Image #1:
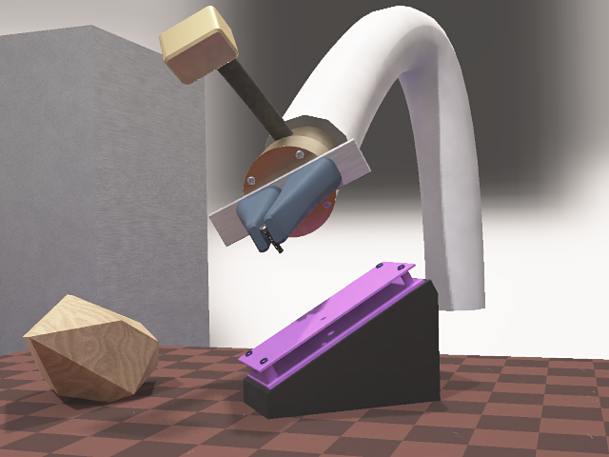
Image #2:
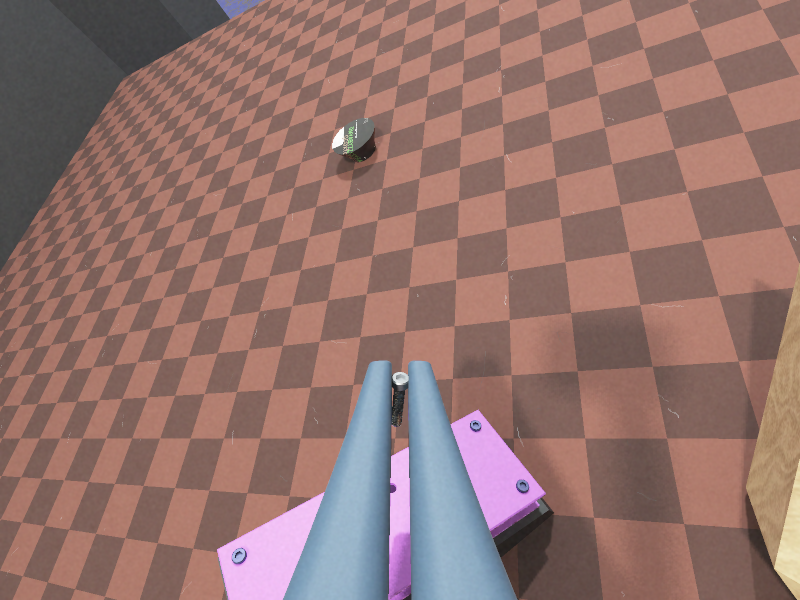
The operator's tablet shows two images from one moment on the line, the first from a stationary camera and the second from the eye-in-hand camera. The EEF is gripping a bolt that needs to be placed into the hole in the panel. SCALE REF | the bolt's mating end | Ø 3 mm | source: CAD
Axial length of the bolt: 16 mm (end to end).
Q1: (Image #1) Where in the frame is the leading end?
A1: (281, 251)
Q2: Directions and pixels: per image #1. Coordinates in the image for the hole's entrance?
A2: (323, 318)
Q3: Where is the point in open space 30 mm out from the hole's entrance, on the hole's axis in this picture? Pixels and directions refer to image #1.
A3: (294, 268)
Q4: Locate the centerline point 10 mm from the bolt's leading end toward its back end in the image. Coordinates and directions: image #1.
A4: (270, 236)
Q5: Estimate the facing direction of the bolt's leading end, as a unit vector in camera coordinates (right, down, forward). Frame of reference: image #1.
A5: [0.55, 0.77, 0.33]
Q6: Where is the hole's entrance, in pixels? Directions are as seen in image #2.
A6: (391, 487)
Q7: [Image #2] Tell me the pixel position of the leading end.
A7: (396, 422)
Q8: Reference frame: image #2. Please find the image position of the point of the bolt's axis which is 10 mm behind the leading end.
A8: (398, 395)
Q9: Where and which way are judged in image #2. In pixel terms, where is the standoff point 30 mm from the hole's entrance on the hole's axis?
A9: (390, 442)
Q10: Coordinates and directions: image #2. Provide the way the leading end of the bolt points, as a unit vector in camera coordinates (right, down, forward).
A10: [-0.07, 0.84, 0.54]
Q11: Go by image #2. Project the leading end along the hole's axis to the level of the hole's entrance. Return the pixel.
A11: (396, 487)
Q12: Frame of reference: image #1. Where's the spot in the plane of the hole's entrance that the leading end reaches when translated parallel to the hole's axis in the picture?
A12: (320, 320)
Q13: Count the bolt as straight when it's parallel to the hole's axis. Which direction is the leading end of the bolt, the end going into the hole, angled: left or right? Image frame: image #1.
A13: right
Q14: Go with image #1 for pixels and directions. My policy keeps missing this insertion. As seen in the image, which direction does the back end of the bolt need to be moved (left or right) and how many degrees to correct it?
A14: Right, 7 degrees
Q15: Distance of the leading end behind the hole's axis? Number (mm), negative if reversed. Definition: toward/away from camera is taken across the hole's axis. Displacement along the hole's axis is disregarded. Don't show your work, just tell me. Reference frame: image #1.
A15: 0.4
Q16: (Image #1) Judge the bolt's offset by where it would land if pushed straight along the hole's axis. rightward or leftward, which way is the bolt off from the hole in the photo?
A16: leftward
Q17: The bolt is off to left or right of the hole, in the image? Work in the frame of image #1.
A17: Left
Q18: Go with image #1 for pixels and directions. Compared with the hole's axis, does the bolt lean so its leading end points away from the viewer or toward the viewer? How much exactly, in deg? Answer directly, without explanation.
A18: 9 degrees away
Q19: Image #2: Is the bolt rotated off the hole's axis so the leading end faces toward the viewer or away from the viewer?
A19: toward
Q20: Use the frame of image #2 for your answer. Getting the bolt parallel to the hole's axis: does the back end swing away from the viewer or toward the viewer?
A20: toward
